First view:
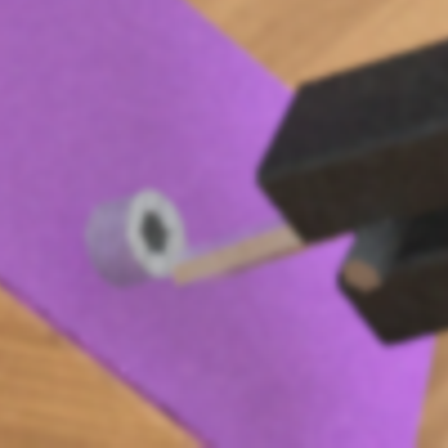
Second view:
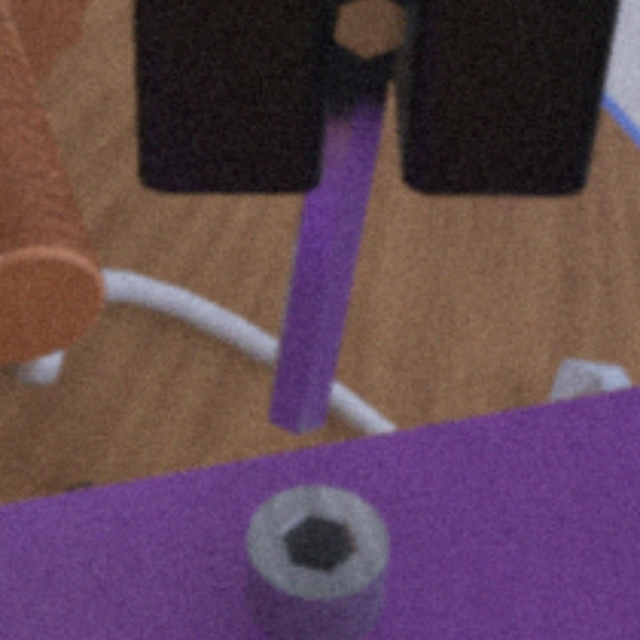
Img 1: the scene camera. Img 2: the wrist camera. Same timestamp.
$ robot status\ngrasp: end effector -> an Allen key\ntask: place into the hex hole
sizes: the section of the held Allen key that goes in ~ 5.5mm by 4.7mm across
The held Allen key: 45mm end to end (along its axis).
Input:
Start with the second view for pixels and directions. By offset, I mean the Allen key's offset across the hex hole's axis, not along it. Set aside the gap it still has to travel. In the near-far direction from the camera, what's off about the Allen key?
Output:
It's too far from the camera.

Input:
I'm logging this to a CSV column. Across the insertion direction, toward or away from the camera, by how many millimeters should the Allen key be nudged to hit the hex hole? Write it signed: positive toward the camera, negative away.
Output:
7.6

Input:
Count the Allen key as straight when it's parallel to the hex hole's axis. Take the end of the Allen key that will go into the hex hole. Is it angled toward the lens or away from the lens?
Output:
Toward the lens

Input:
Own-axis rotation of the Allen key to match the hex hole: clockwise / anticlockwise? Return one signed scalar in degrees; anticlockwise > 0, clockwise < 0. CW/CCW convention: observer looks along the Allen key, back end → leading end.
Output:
14.5

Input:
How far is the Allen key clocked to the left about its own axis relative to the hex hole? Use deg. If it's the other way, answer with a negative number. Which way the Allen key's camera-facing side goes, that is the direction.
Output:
14.5

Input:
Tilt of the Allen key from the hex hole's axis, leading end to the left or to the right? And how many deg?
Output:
Left, 5.1°
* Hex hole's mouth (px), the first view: (156, 233)
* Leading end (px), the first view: (183, 272)
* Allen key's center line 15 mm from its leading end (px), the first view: (259, 245)
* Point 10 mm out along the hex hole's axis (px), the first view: (211, 217)
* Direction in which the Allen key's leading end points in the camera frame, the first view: [-0.69, 0.35, 0.63]
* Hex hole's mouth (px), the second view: (318, 540)
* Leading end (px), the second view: (295, 414)
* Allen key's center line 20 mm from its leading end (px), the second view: (327, 236)
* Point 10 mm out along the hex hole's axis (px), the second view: (323, 465)
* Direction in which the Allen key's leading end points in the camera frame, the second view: [-0.08, 0.75, 0.66]
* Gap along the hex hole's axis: 7.1 mm
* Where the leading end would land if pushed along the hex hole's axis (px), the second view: (293, 468)
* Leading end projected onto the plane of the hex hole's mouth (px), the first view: (144, 283)
